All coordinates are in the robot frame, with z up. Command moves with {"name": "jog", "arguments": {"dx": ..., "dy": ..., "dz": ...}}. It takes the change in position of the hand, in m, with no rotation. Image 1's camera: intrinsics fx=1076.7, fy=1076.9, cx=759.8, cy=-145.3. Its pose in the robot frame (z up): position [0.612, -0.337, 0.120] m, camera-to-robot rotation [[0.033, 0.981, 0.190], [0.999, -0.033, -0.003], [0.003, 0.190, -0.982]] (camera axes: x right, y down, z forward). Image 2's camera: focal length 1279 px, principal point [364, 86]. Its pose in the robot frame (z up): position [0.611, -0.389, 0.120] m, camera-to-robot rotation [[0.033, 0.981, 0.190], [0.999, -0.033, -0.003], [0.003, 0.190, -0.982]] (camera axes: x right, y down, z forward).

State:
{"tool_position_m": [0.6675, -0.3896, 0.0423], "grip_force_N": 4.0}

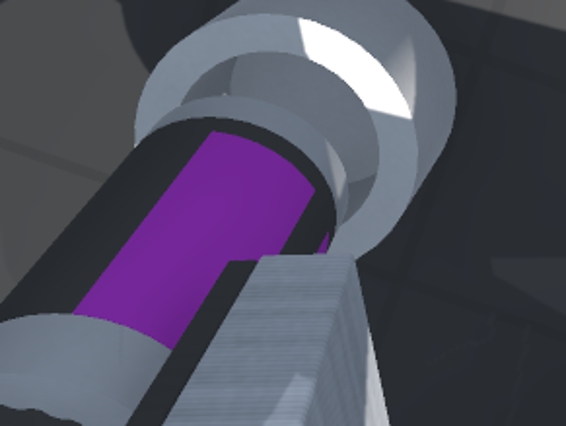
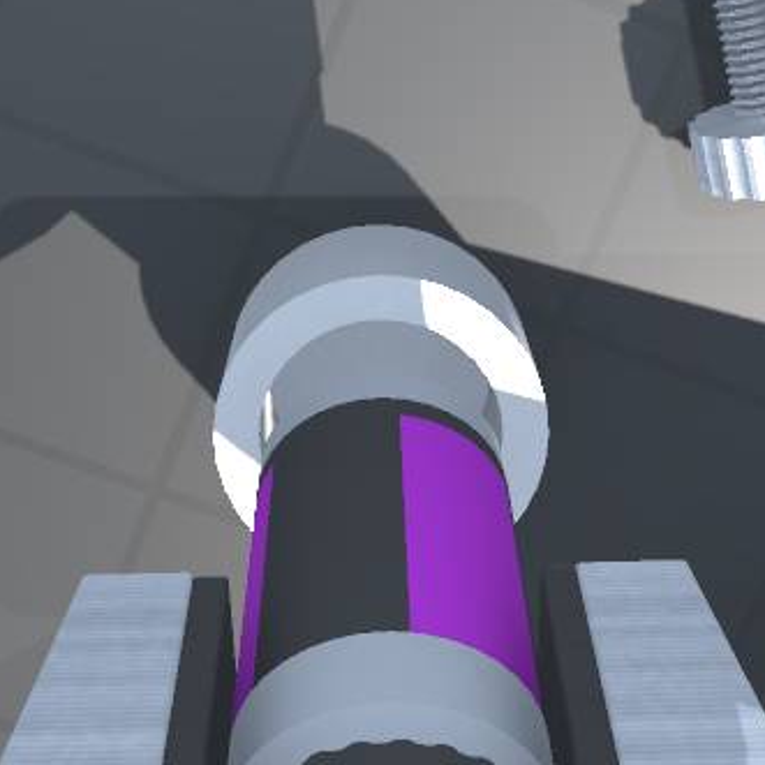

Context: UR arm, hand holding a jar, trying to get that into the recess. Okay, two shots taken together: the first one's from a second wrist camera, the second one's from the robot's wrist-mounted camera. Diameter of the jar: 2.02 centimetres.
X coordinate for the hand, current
0.6675

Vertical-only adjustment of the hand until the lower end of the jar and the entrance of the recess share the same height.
{"name": "jog", "arguments": {"dx": 0.0000, "dy": 0.0000, "dz": -0.0051}}
